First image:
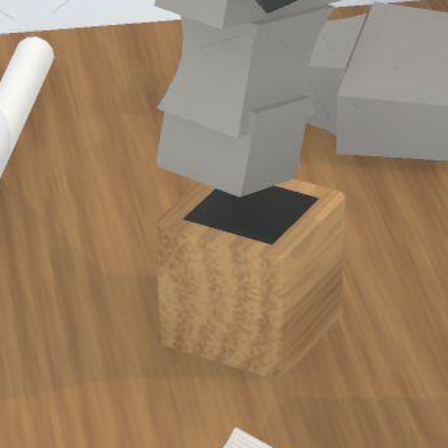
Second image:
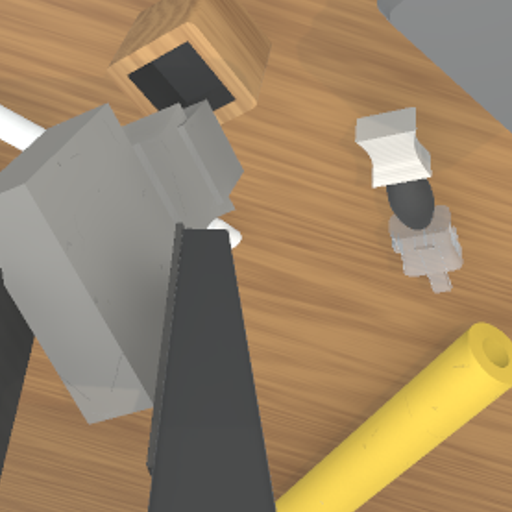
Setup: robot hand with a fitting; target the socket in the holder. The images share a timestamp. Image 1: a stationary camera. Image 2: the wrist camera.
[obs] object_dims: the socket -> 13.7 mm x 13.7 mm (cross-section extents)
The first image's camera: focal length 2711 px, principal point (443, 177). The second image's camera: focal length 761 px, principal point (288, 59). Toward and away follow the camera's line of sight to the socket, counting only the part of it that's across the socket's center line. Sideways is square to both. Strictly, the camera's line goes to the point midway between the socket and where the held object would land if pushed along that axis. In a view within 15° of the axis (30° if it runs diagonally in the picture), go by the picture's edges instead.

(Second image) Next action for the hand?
Swing the fitting's back end 10.8° right and 11.3° away from the camera, pivoting on its tip. Twist it 5.4° counterclockwise, as seen from its back end. Shift the fitting 5.3 mm left and 4.0 mm towards the camera. Then slide it straight in.

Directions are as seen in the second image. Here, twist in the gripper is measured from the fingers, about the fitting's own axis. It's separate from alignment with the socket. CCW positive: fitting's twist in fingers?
+27.3°

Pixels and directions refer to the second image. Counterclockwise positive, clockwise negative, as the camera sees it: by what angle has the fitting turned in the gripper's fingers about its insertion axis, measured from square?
27.3°
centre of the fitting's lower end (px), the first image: (225, 173)
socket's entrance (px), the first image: (251, 208)
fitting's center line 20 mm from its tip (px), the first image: (251, 28)
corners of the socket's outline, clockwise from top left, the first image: (182, 219), (231, 173), (319, 198), (272, 245)
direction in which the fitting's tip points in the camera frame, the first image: [-0.19, 0.93, 0.30]
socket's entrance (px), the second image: (181, 87)
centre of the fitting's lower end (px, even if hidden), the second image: (192, 147)
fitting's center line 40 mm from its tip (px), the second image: (77, 286)
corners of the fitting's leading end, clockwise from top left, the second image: (142, 127), (207, 100), (242, 168), (178, 192)
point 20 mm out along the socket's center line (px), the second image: (150, 162)
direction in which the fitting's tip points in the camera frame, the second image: [0.22, -0.30, 0.93]
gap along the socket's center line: 8.9 mm
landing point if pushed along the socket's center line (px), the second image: (203, 115)
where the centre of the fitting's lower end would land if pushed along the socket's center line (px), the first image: (225, 230)
